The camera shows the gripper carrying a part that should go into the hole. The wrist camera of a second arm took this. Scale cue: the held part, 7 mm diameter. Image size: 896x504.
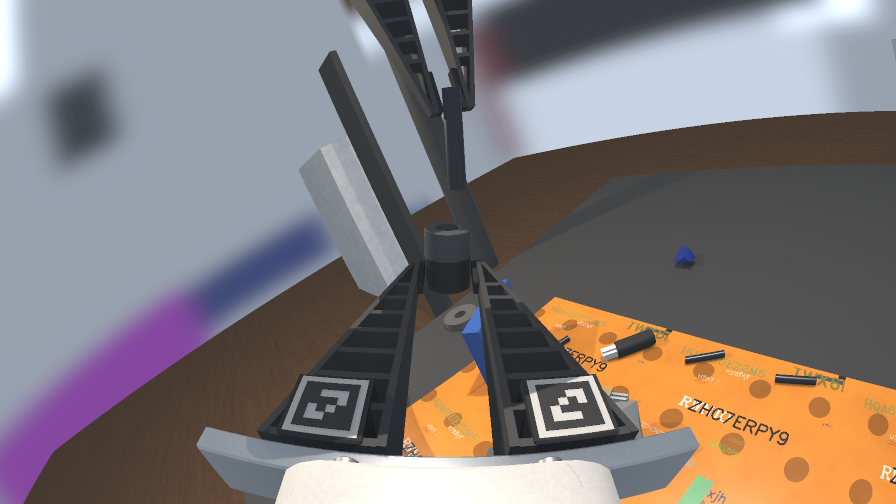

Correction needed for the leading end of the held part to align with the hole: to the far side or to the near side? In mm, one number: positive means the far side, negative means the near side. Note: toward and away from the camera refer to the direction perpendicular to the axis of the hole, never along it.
-4.4
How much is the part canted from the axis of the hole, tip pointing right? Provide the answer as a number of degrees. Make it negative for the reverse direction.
4
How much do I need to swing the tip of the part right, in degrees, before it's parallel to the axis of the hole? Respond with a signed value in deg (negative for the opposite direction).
-4
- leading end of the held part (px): (457, 188)
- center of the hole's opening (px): (447, 227)
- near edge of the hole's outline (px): (447, 230)
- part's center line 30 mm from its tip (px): (452, 109)
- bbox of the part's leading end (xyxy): [448, 187, 466, 190]
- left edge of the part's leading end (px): (448, 189)
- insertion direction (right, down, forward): [0.00, 0.94, 0.35]
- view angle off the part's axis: 80 degrees
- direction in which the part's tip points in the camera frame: [0.06, 0.94, 0.34]
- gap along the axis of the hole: 14.0 mm
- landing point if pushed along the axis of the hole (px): (457, 223)
